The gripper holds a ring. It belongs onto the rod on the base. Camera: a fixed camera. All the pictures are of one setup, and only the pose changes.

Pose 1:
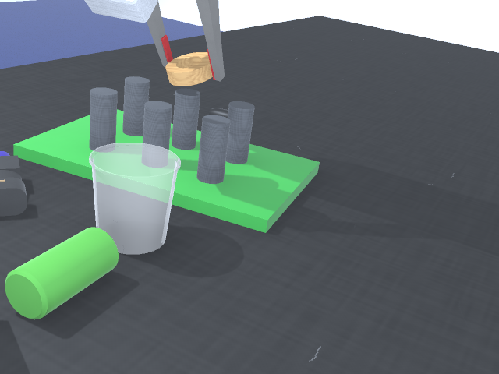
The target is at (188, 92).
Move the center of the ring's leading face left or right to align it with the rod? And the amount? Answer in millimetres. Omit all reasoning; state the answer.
left, 3.3 mm
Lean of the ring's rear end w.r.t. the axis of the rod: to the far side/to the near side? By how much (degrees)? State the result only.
near side, 8.6°

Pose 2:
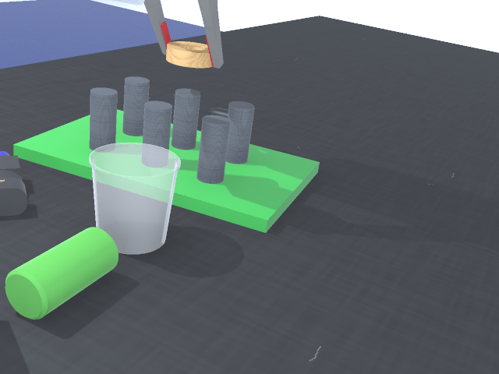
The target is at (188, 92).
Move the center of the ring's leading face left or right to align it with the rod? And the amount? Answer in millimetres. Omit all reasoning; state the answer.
0.0 mm
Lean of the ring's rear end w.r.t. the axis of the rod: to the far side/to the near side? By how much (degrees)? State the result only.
0.0°

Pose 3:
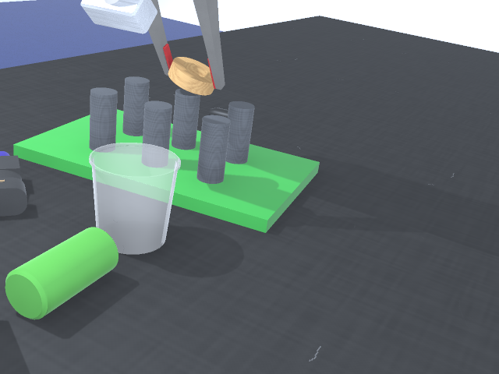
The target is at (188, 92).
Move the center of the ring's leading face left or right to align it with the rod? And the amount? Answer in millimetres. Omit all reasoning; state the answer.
left, 1.6 mm
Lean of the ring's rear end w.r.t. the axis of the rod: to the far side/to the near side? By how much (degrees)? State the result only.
near side, 8.8°

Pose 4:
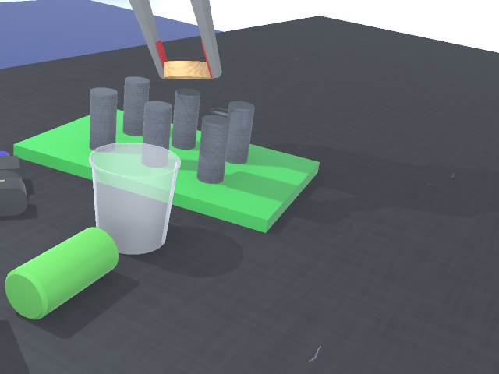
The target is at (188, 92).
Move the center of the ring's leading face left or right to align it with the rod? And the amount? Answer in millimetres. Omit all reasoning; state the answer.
right, 0.4 mm
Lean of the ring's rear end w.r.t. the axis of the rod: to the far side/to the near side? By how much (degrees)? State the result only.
far side, 17.7°

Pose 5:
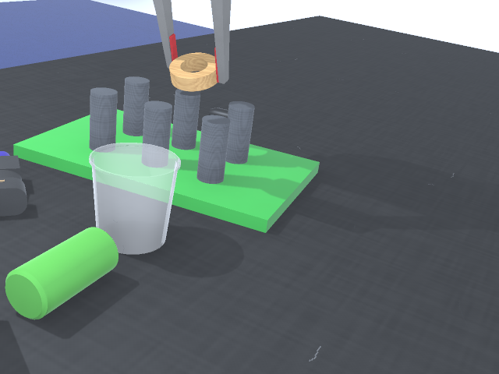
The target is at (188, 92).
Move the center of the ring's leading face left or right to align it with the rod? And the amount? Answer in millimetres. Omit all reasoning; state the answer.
left, 6.0 mm
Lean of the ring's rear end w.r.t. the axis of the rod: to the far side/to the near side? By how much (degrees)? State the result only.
near side, 17.3°

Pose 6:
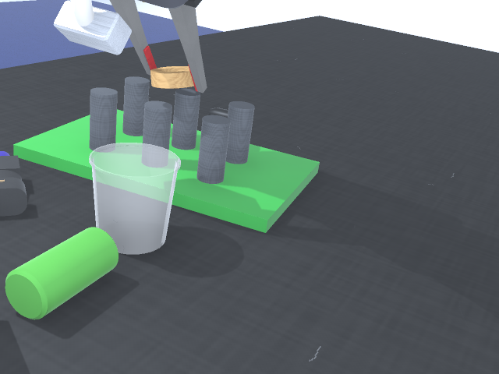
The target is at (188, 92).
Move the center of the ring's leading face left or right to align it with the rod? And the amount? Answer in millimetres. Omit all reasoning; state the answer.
right, 11.8 mm
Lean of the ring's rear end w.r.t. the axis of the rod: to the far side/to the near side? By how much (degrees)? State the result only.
far side, 5.5°

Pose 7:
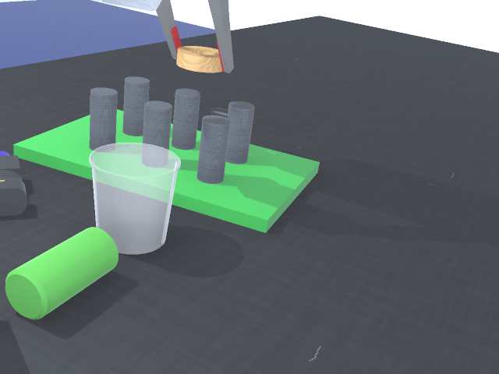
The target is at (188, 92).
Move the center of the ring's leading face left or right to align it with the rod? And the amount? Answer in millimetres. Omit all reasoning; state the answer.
left, 9.8 mm
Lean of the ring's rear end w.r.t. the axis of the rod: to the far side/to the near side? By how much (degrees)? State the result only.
0.0°

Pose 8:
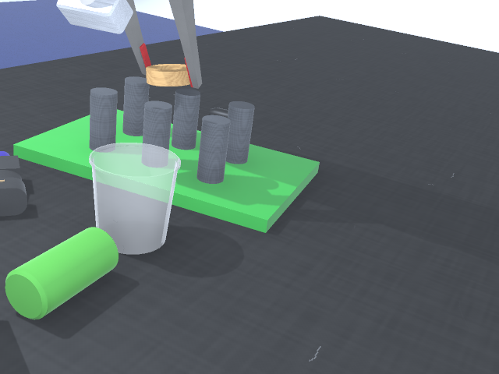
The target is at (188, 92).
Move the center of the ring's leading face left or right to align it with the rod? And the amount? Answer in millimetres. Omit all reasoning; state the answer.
right, 17.0 mm
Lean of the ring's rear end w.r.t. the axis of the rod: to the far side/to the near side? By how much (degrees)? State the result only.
far side, 4.3°
